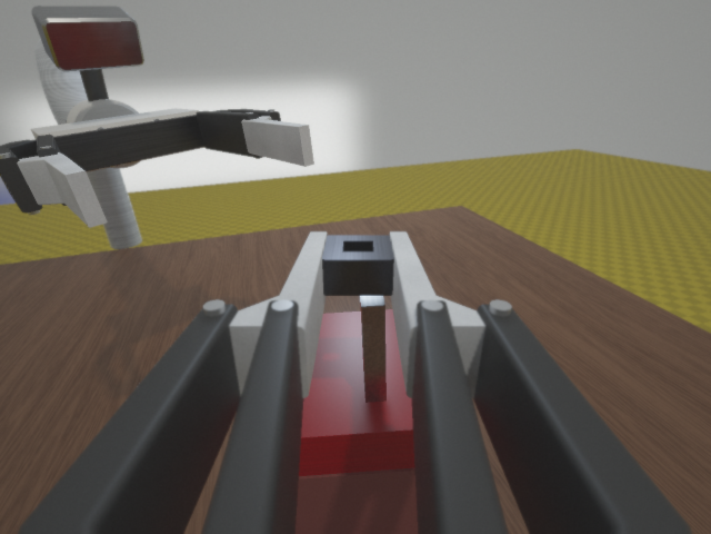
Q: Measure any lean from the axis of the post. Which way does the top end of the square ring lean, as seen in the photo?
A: Right
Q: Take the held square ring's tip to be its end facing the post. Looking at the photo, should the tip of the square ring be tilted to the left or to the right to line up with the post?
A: To the right.
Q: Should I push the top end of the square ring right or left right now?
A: Left
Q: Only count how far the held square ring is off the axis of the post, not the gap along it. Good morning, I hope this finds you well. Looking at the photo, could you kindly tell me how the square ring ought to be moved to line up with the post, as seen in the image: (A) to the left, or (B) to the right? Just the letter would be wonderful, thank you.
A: B
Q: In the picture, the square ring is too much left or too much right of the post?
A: Too much left
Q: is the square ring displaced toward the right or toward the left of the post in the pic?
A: toward the left
